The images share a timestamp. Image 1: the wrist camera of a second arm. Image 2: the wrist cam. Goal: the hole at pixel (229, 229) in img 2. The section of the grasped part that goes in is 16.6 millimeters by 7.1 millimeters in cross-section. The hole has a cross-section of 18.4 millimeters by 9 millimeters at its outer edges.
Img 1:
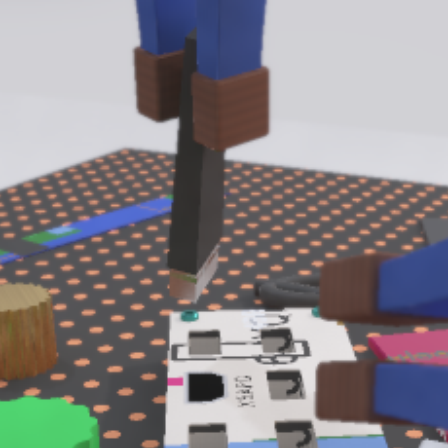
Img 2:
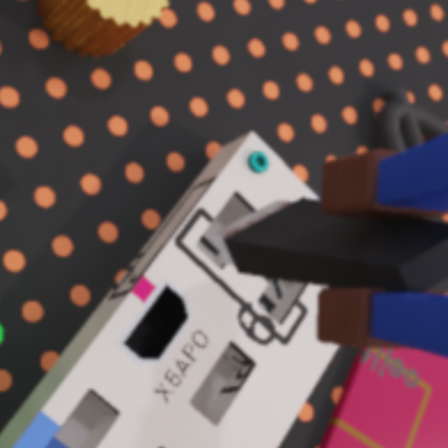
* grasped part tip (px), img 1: [193, 283]
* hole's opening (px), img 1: [204, 342]
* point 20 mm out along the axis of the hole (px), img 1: [202, 273]
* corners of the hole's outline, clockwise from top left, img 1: [188, 330], [220, 329], [221, 354], [188, 355]
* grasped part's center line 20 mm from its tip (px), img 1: [197, 217]
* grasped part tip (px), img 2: [250, 231]
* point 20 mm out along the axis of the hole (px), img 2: [276, 211]
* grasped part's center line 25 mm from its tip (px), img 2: [305, 240]
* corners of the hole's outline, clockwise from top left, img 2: [236, 188], [262, 214], [222, 271], [194, 245]
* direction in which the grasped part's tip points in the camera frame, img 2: [-0.47, -0.11, 0.87]
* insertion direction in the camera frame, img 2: [-0.57, 0.15, 0.80]
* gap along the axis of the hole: 20.1 mm
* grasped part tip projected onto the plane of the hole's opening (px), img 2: [203, 248]
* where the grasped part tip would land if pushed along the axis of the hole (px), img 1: [196, 353]

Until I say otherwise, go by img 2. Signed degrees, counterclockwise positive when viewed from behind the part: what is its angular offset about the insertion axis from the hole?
-21

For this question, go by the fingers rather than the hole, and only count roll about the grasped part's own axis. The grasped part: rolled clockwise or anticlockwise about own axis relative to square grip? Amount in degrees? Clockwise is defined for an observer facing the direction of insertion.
anticlockwise, 31°

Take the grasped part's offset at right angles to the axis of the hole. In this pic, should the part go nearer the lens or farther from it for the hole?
Farther

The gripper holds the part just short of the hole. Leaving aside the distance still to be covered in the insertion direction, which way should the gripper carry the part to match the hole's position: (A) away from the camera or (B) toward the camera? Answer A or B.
A

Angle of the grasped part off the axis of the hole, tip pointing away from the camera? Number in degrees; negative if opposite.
12

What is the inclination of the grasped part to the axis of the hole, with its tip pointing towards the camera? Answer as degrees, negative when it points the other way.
-12

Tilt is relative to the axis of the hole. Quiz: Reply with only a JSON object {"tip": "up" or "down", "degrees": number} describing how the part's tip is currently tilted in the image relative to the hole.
{"tip": "up", "degrees": 12}

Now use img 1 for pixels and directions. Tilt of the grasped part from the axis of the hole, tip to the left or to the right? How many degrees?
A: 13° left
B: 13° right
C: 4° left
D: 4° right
C

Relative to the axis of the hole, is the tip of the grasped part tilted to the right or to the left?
left

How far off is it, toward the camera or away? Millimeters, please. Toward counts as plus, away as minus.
+8.1 mm
